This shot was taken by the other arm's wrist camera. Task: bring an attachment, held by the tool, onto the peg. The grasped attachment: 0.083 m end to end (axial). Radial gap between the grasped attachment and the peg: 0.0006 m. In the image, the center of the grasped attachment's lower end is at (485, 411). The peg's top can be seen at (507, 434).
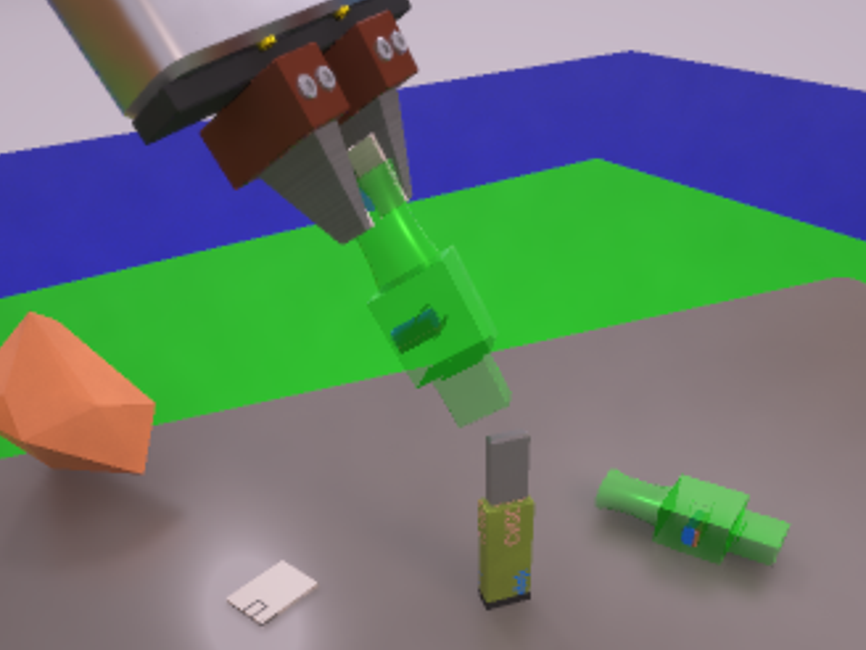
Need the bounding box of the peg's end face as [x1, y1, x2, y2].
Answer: [489, 428, 526, 440]

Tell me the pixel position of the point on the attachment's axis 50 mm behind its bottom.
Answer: (413, 280)

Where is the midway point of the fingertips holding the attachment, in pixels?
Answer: (378, 221)

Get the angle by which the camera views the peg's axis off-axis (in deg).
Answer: 58.1°

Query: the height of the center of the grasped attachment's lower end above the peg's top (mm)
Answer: 5.4 mm

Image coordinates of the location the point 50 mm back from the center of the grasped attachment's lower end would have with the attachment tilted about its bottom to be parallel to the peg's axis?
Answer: (485, 267)

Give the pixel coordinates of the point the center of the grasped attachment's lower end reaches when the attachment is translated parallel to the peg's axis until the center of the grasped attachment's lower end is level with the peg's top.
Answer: (485, 424)

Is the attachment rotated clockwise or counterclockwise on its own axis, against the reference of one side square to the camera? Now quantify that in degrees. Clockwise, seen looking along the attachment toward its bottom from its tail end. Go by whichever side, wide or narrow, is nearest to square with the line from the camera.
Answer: clockwise, 18.0°

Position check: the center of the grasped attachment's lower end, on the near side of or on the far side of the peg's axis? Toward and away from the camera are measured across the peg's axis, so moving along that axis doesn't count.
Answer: far side

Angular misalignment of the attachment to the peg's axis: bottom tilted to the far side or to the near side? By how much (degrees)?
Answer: near side, 10.3°

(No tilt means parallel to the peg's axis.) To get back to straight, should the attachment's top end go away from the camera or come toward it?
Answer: Toward

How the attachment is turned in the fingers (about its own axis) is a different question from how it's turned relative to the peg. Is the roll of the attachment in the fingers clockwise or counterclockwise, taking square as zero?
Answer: counterclockwise

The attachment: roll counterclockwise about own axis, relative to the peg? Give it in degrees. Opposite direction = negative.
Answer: -26.2
